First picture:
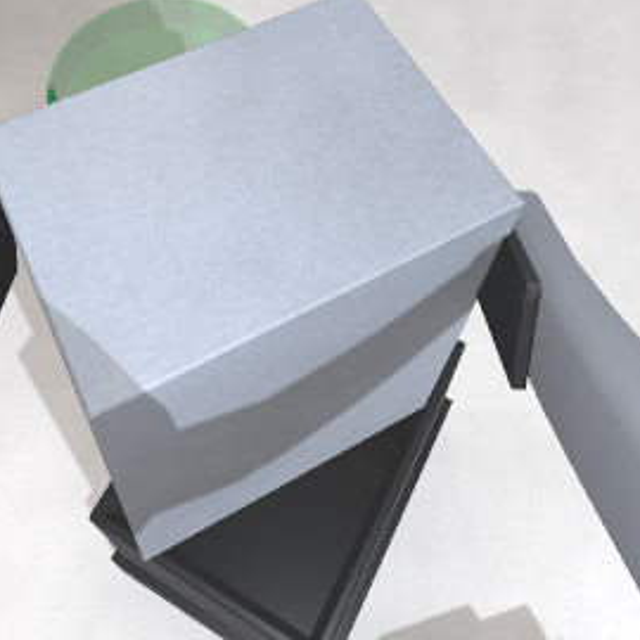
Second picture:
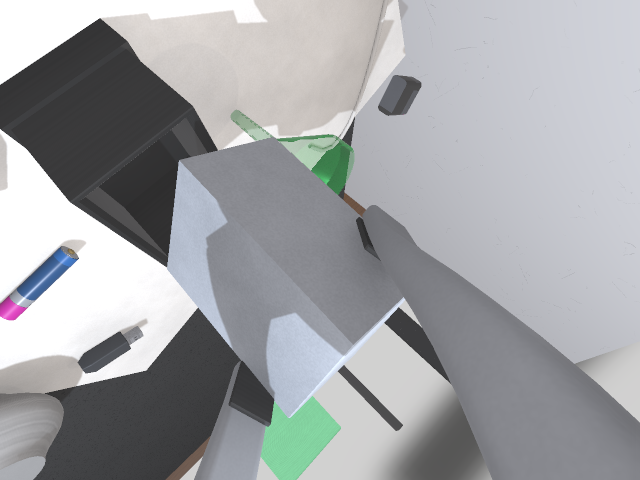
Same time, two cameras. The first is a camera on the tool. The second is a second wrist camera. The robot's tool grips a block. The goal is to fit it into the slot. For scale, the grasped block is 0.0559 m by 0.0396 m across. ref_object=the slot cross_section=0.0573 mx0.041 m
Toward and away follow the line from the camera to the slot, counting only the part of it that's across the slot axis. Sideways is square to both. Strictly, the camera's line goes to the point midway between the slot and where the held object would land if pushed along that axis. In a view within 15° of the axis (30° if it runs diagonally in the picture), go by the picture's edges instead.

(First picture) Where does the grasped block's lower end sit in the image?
(240, 380)
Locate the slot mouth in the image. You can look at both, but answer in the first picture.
(285, 426)
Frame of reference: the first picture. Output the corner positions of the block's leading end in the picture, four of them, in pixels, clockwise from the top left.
(61, 355), (317, 234), (424, 406), (144, 562)
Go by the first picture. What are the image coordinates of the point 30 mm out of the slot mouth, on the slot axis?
(283, 376)
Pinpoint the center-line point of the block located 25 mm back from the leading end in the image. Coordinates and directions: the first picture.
(241, 328)
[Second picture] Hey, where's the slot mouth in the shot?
(179, 201)
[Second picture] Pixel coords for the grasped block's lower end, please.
(217, 204)
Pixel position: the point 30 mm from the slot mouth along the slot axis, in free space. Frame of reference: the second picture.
(226, 249)
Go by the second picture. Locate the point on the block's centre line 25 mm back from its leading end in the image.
(258, 248)
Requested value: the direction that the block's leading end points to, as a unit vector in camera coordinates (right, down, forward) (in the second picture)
[-0.68, -0.67, 0.29]
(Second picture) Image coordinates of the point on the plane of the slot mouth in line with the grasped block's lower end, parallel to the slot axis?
(198, 186)
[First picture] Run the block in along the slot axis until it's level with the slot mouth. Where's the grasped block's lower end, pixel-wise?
(244, 401)
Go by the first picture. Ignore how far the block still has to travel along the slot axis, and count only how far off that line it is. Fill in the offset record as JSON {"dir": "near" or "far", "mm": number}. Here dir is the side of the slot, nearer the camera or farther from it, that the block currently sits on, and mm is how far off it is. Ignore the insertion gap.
{"dir": "far", "mm": 5.8}
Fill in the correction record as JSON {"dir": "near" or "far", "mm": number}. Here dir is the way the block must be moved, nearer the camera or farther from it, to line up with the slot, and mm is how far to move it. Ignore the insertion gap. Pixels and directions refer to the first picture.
{"dir": "near", "mm": 5.8}
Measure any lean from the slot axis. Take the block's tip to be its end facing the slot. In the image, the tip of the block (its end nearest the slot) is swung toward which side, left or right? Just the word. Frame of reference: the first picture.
left
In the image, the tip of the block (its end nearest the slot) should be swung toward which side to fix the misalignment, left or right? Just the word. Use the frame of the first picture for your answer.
right
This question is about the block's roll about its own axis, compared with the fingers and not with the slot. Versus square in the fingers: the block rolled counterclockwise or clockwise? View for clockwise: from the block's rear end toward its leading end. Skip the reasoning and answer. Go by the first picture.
Counterclockwise
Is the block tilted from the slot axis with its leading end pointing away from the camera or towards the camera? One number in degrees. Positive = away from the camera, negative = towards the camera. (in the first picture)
-1
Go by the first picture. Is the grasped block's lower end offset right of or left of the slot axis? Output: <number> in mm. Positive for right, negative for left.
-7.6
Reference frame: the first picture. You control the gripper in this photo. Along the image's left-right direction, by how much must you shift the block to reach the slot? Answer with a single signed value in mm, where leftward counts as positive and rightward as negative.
-7.6 mm
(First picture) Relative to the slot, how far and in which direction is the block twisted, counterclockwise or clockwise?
It's twisted 33° clockwise.
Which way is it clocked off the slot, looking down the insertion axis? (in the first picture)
Clockwise
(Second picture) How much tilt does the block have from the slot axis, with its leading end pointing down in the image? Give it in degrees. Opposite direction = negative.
-2
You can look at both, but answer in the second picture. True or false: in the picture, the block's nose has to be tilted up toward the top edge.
False
